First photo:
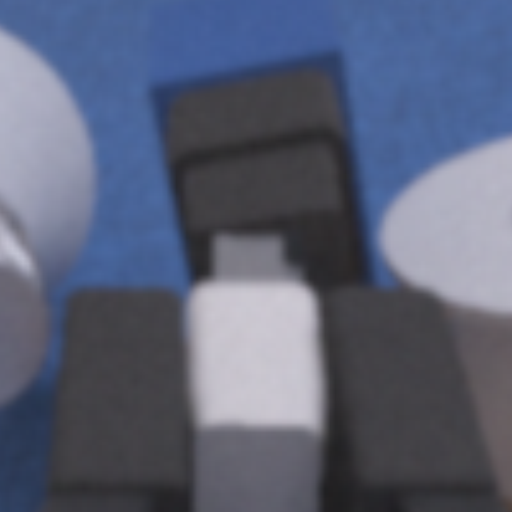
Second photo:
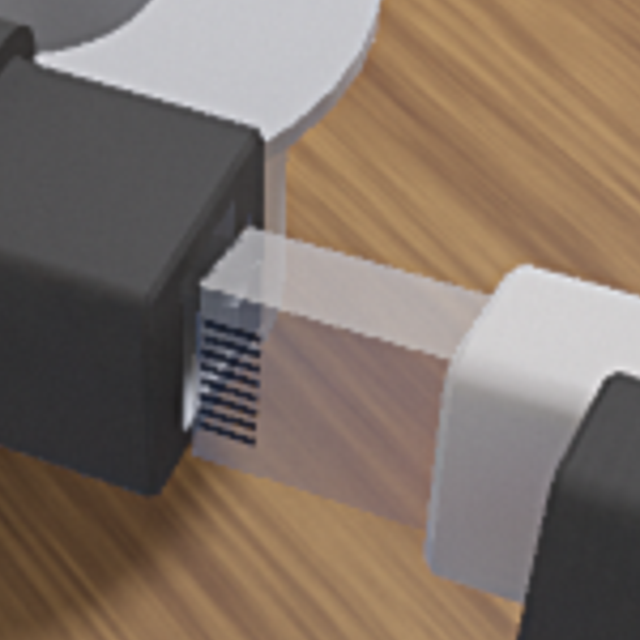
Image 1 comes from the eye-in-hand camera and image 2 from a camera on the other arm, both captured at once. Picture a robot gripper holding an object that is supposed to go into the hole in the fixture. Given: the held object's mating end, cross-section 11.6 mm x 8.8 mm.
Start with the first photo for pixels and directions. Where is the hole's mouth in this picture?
(275, 288)
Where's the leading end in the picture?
(246, 288)
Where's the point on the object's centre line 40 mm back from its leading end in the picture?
(255, 493)
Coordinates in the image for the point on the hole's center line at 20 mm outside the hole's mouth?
(286, 384)
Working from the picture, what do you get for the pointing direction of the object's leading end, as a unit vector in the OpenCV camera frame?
[0.03, -0.48, 0.87]
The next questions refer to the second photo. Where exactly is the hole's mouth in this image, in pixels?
(210, 315)
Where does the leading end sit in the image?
(217, 340)
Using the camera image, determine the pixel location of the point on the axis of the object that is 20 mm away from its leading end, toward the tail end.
(557, 444)
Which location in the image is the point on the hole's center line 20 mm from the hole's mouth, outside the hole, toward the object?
(542, 421)
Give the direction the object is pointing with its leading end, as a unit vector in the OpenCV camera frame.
[-0.89, -0.27, 0.37]
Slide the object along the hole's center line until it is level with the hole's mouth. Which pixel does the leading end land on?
(188, 331)
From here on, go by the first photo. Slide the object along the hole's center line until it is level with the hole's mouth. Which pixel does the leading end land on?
(246, 280)
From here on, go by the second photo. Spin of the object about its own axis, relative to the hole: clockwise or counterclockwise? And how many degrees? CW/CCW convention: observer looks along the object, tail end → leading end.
clockwise, 12 degrees
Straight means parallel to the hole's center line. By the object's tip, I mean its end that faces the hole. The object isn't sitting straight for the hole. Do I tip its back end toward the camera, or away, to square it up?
Away
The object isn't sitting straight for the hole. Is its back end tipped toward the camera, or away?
Toward
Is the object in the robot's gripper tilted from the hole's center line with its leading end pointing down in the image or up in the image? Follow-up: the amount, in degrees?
down, 1 degree
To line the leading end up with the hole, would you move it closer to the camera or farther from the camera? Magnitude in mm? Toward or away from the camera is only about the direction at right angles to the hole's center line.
farther, 3 mm
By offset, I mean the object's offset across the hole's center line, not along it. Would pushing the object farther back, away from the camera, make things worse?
No
